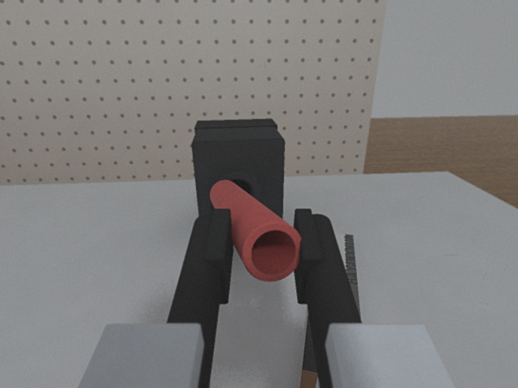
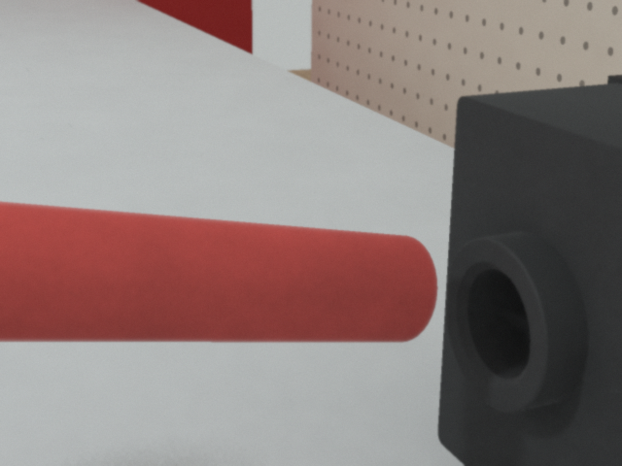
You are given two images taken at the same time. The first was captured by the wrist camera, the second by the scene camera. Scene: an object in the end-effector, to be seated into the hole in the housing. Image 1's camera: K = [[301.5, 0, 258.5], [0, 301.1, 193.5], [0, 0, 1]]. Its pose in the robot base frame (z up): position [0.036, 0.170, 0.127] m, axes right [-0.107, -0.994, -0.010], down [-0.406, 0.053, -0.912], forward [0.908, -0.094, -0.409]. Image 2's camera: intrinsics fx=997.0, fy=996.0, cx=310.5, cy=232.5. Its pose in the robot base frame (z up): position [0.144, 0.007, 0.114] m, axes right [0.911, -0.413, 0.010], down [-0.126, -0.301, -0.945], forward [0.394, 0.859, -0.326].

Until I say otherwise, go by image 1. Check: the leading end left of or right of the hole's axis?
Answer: left
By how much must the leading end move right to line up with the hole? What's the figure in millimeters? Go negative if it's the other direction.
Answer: 9.6
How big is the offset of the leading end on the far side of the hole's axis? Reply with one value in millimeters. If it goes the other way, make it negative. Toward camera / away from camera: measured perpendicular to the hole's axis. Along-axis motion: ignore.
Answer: -7.3
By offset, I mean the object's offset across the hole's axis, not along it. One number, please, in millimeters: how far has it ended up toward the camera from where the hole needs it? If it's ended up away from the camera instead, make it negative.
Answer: +7.3 mm
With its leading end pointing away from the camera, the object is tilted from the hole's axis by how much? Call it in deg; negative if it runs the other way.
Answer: 14
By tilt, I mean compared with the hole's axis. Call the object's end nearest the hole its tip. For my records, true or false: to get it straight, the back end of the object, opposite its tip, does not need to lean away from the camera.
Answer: False
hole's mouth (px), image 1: (237, 194)
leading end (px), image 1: (225, 194)
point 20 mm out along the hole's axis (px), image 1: (238, 205)
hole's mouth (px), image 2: (491, 325)
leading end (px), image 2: (400, 288)
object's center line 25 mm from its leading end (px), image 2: (302, 284)
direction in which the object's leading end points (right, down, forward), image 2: [0.81, 0.06, 0.58]
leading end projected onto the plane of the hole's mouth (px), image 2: (467, 277)
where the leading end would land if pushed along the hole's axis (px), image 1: (224, 186)
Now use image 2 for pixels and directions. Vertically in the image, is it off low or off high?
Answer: High
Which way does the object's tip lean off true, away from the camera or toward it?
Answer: Away
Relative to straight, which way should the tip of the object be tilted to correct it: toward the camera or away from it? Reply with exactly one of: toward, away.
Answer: toward
